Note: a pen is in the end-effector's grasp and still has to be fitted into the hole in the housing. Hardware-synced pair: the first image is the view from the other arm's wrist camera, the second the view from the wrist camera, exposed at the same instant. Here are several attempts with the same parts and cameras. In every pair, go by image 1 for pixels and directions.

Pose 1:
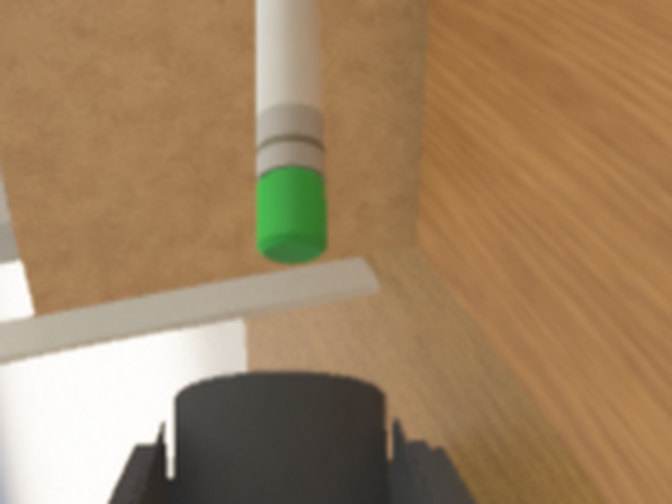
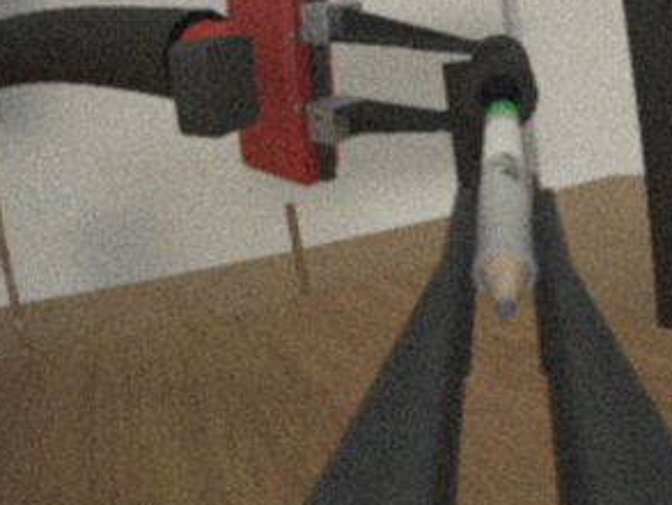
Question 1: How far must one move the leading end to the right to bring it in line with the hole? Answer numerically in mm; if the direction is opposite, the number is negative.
-2
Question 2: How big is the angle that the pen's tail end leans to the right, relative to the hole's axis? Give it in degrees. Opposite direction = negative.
0
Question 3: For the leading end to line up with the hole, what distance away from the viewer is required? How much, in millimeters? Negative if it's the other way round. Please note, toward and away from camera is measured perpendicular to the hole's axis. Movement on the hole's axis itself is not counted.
-1
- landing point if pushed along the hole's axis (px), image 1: (294, 398)
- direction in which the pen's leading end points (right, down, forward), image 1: [0.00, 0.96, -0.28]

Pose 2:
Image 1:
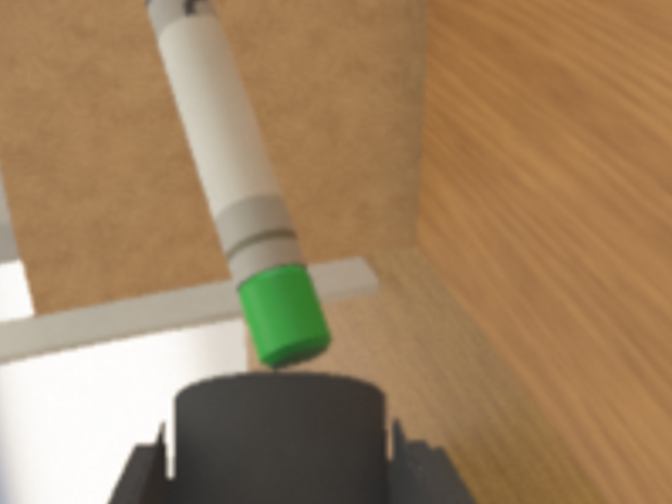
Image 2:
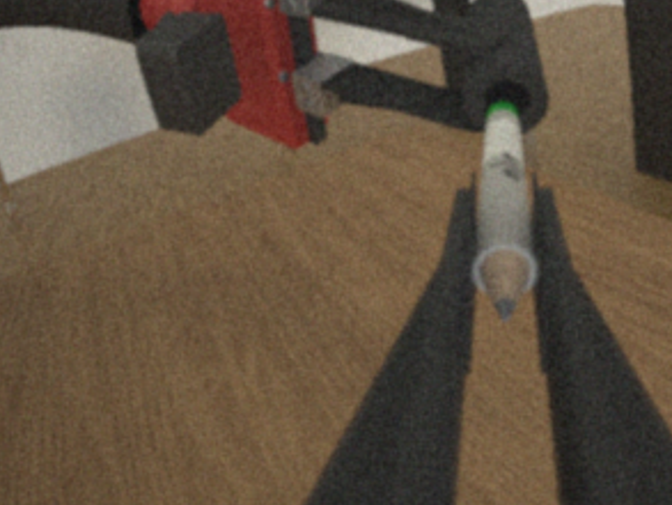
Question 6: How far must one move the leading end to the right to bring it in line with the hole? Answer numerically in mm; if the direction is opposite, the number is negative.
-2
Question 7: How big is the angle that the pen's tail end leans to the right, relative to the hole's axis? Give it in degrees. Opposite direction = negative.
-17
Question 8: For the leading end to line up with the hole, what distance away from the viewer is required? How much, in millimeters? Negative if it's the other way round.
2
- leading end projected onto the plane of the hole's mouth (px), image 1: (299, 394)
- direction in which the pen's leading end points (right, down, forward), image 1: [0.30, 0.93, -0.24]

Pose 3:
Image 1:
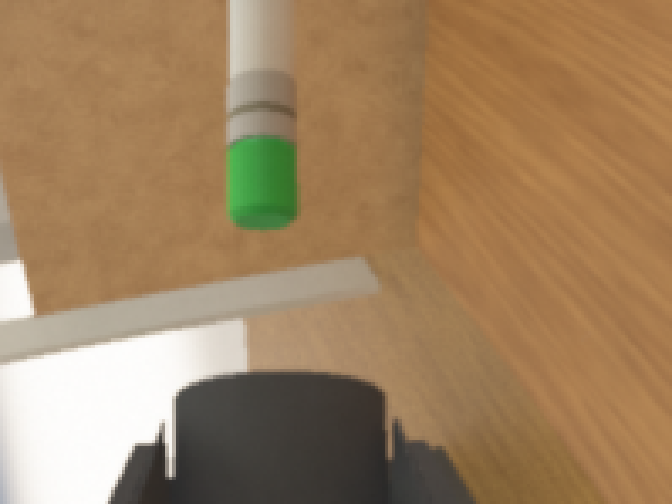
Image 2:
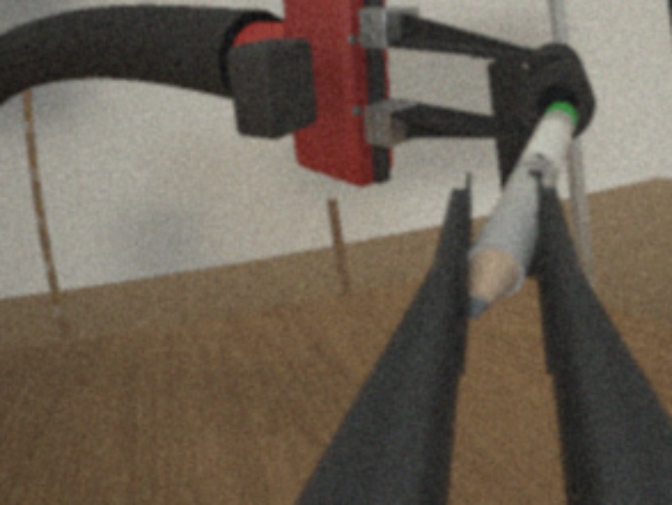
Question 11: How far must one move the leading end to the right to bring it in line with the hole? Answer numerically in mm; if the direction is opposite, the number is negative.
2
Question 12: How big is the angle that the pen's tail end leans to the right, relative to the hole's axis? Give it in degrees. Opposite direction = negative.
0
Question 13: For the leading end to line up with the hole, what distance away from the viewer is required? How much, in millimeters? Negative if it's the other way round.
-1
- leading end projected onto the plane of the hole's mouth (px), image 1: (262, 398)
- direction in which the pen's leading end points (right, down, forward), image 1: [0.00, 0.99, -0.15]

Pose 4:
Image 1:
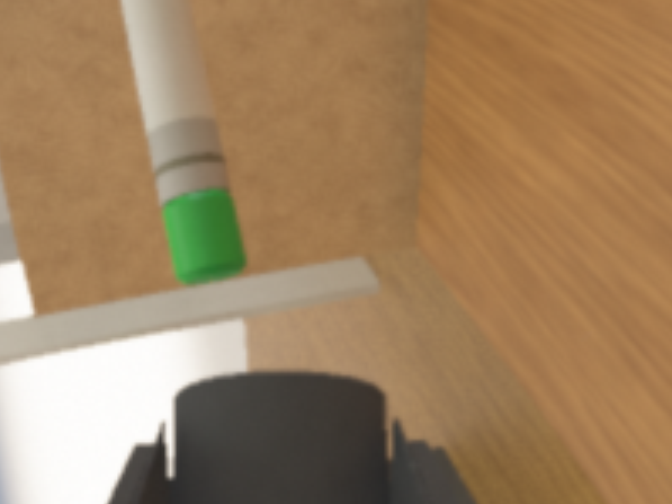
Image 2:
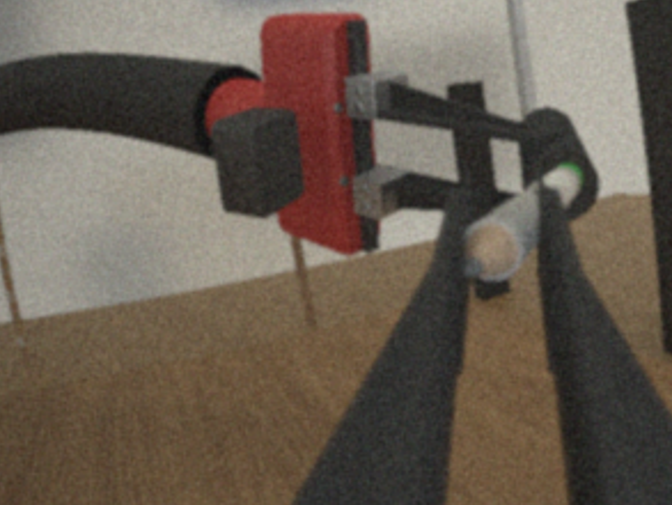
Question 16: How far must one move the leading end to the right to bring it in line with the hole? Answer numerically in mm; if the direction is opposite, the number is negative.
9
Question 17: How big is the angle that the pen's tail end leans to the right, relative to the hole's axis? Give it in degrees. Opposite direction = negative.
-12
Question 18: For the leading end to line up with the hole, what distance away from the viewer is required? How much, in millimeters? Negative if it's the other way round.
-1
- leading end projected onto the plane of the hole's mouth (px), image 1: (211, 398)
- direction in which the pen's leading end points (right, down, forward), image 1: [0.21, 0.98, -0.05]

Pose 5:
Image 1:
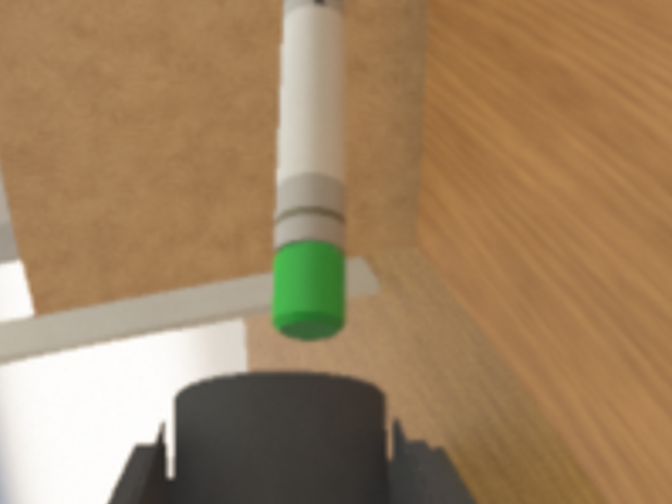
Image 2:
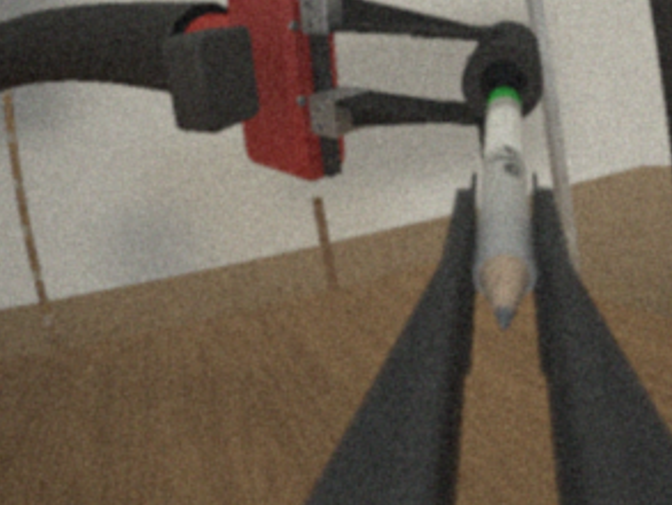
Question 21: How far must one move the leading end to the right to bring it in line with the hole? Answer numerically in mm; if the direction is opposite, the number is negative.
-4
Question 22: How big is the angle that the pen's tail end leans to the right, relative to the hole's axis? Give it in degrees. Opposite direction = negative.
2
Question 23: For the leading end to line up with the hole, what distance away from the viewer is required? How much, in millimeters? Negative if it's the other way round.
-1
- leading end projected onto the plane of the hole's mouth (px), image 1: (309, 398)
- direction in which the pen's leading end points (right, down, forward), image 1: [-0.04, 0.95, -0.32]
